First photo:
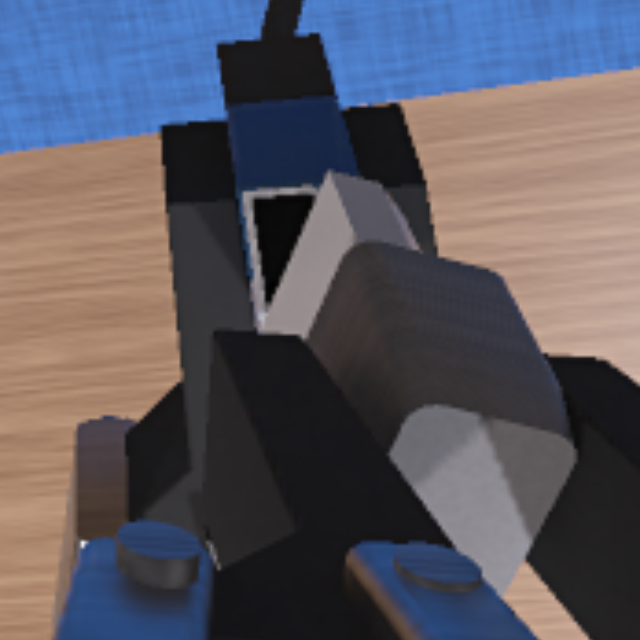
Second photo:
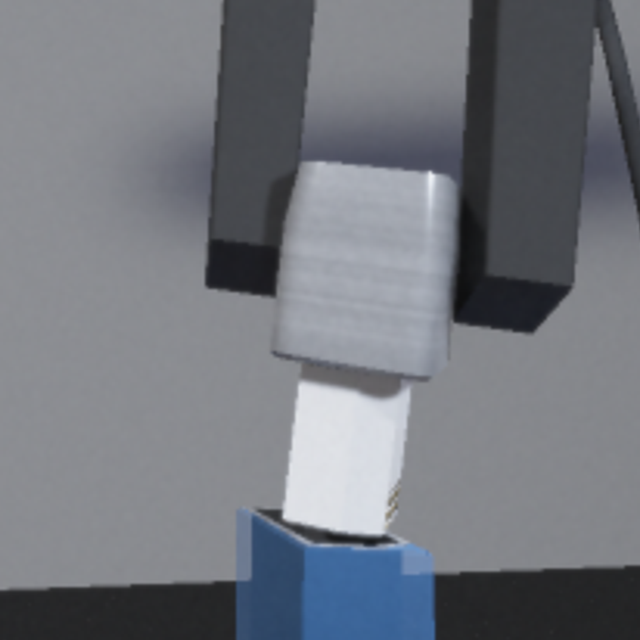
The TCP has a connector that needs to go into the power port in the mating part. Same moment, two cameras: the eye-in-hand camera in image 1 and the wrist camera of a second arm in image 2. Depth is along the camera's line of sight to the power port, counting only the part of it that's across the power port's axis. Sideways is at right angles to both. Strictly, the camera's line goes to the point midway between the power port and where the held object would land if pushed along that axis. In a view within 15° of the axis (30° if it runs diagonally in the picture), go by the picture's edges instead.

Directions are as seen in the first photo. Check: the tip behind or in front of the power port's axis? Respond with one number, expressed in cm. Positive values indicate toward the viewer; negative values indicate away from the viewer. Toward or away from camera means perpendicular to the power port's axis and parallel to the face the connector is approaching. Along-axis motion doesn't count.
0.24
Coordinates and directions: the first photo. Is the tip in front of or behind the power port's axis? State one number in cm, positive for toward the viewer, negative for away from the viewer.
0.24
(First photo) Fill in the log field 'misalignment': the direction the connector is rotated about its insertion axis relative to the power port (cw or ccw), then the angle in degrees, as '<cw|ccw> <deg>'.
cw 26
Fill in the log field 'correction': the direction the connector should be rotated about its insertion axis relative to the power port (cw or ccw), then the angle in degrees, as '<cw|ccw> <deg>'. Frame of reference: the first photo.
ccw 26
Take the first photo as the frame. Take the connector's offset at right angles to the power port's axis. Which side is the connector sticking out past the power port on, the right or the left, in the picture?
right
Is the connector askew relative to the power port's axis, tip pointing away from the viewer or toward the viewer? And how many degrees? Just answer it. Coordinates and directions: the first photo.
4° toward
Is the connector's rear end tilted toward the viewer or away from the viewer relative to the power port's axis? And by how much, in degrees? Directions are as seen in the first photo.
4° away
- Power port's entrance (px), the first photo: (311, 282)
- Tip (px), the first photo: (335, 262)
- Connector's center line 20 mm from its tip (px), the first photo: (391, 408)
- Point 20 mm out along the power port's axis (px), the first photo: (338, 419)
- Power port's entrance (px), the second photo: (327, 527)
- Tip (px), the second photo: (343, 516)
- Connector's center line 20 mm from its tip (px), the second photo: (367, 316)
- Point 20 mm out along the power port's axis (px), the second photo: (327, 320)
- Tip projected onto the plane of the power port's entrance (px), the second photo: (343, 523)
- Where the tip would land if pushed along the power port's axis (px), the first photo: (334, 257)
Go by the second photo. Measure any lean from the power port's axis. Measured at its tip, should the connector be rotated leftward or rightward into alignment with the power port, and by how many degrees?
Rightward, 6°
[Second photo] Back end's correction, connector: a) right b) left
b
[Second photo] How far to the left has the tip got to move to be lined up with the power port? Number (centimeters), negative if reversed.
0.15
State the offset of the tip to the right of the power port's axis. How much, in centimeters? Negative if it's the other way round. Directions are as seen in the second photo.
0.15
